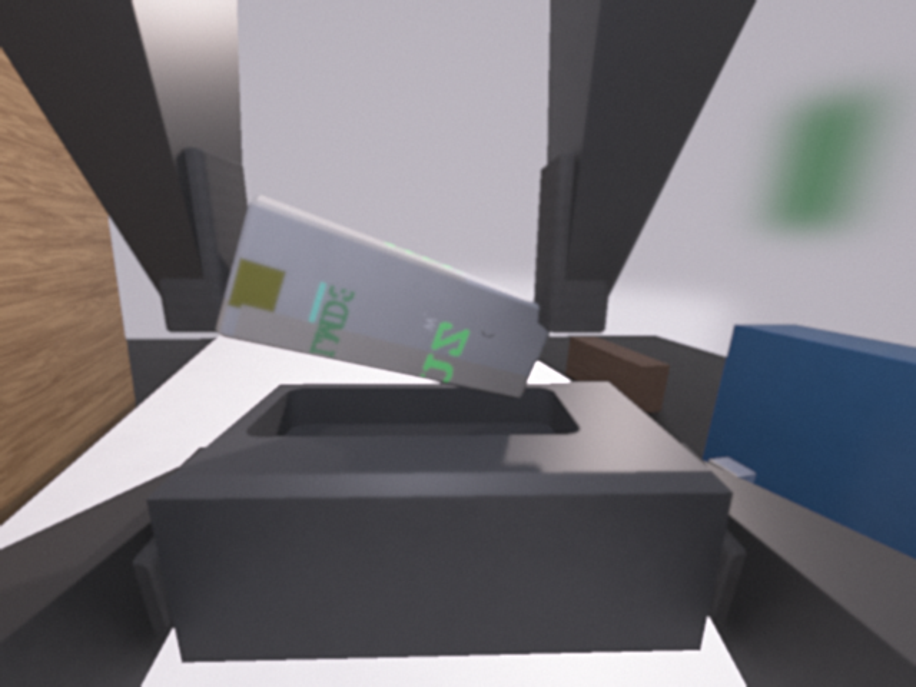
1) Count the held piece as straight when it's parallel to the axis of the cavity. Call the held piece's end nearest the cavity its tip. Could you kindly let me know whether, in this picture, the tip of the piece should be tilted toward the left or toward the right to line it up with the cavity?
The tip should be tilted toward the right.

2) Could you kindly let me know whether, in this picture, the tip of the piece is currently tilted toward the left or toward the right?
The tip is tilted toward the left.

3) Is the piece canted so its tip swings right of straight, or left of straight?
Left

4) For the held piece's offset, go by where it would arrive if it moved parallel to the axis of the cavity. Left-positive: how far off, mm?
6.6 mm

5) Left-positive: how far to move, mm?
-6.6 mm
